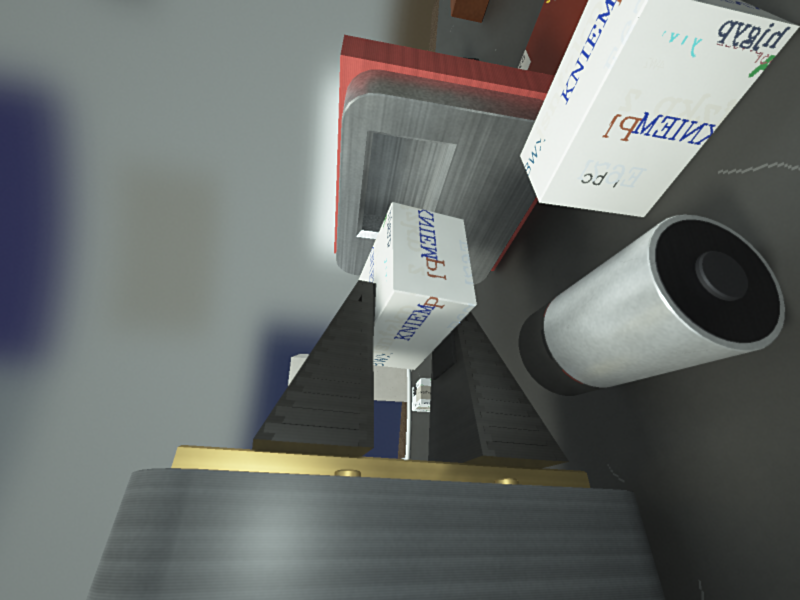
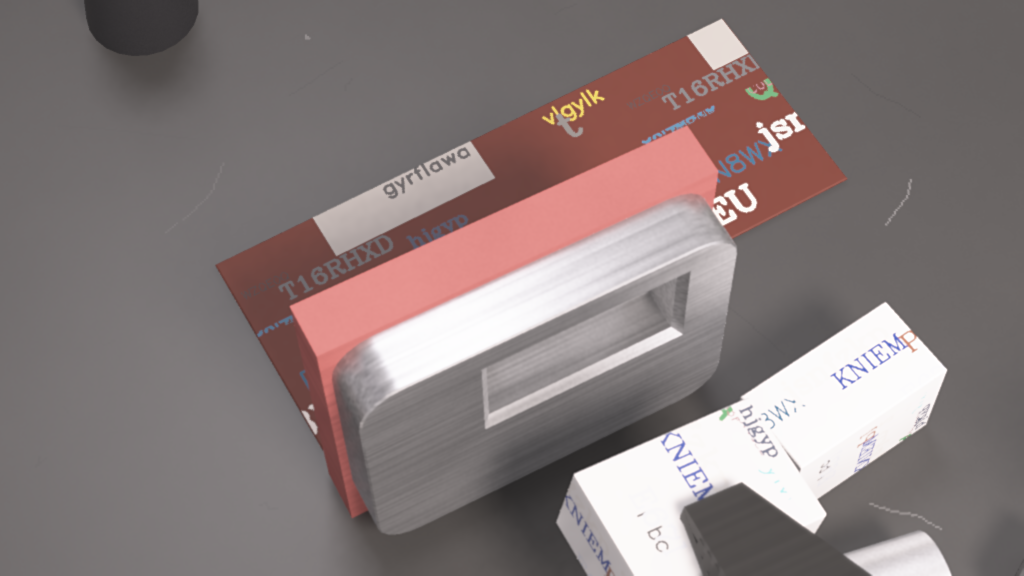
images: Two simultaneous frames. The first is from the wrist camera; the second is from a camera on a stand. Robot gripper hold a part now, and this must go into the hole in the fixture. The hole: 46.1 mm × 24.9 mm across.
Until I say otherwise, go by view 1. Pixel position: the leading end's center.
(403, 256)
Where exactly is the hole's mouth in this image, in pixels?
(400, 196)
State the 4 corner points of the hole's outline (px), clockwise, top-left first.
(373, 136), (449, 148), (419, 241), (361, 234)
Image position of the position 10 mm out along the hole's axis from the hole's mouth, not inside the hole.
(399, 216)
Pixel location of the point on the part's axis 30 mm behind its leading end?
(406, 337)
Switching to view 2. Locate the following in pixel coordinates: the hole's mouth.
(586, 351)
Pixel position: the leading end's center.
(652, 459)
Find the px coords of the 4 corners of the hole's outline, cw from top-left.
(490, 370), (682, 279), (675, 333), (493, 421)
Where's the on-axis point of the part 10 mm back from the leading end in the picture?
(676, 497)
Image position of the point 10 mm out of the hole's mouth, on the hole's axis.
(608, 387)
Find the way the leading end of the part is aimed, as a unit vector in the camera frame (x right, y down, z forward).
[-0.48, -0.77, 0.41]
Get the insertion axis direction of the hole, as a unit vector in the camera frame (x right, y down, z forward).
[-0.47, -0.77, 0.44]
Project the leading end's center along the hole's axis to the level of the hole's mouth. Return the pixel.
(587, 353)
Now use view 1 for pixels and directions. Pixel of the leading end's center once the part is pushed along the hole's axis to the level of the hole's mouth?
(403, 196)
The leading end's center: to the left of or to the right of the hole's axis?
Right
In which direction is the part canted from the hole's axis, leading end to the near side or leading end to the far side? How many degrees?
Far side, 0.7°
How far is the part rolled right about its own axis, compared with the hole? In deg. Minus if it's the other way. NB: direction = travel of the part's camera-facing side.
9.6
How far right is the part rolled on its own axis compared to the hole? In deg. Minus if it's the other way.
9.6
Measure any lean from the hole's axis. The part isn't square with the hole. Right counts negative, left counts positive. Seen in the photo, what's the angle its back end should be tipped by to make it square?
1.5°
